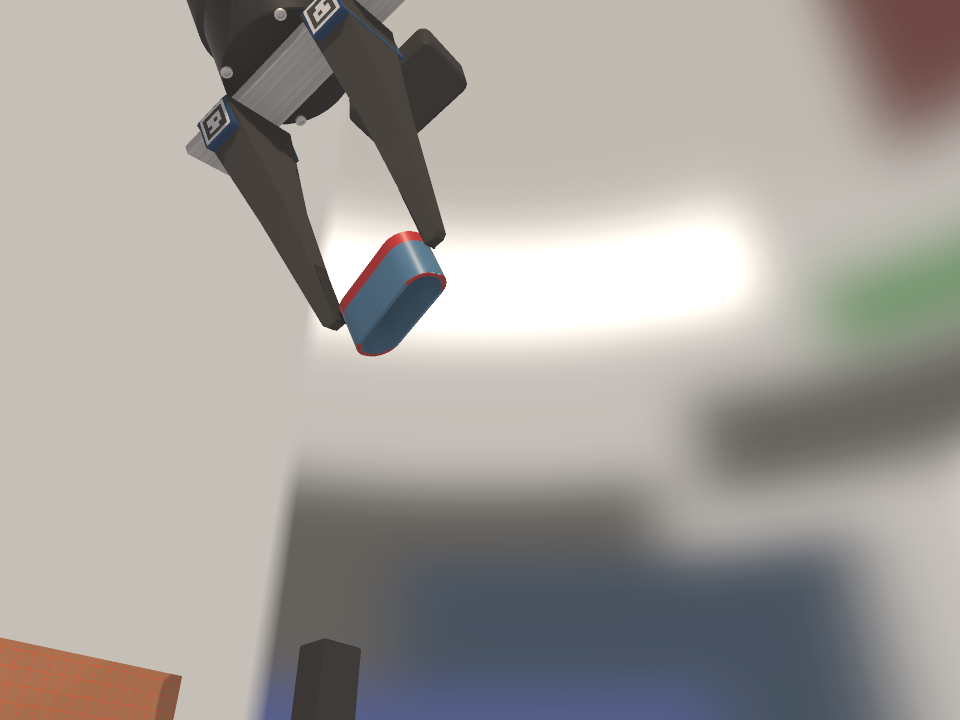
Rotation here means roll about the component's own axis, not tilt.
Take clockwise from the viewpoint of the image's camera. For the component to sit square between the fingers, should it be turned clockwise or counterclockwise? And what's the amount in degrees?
15° clockwise
